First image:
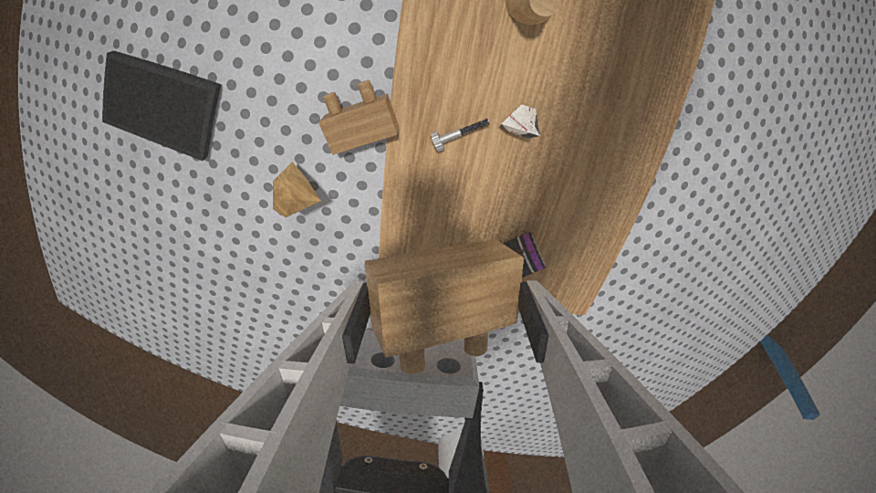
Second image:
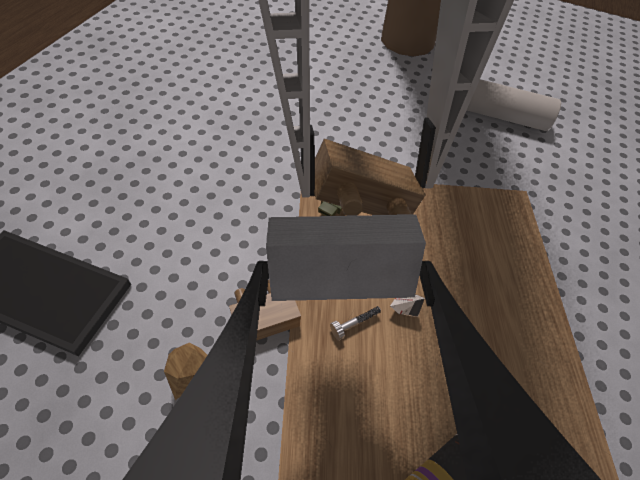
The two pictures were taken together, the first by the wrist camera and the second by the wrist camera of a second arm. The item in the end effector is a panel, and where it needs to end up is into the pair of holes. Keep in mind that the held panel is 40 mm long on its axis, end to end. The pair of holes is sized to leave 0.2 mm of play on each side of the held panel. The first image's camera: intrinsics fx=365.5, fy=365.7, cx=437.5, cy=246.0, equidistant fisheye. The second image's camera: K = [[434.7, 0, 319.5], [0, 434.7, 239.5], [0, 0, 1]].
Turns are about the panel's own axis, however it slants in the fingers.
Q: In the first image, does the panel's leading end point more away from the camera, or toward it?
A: away
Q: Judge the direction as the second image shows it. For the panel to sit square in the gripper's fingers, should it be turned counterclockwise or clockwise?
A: counterclockwise
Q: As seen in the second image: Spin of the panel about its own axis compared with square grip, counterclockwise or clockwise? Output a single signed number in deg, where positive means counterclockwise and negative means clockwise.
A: -23
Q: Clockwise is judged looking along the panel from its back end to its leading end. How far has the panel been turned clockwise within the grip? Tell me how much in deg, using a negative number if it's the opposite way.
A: -23
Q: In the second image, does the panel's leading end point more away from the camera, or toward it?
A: toward
